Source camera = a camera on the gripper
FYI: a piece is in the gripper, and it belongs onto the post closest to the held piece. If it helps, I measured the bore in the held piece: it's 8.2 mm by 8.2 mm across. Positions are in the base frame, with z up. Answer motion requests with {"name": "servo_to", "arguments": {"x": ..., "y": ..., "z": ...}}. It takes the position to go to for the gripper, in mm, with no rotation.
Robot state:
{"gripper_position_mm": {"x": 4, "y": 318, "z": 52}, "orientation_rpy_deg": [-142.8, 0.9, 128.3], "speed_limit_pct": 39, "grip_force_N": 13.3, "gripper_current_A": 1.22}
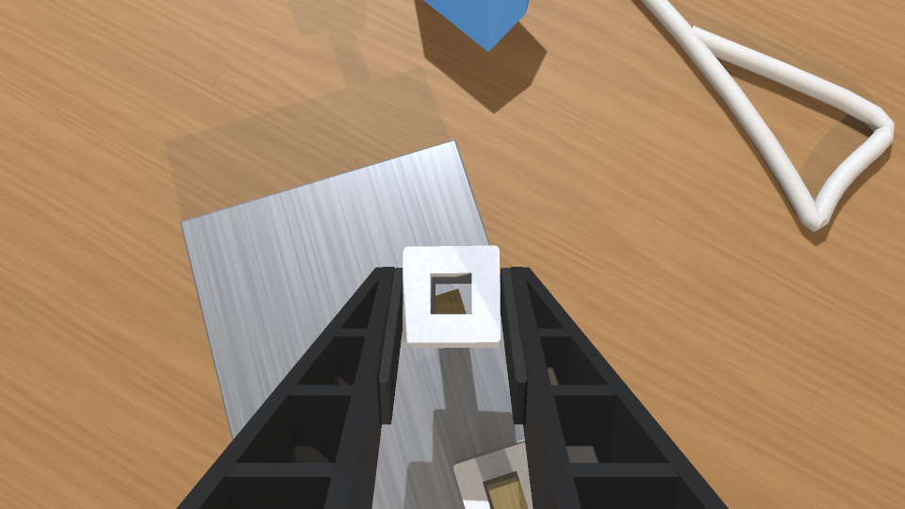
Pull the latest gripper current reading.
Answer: 1.22 A
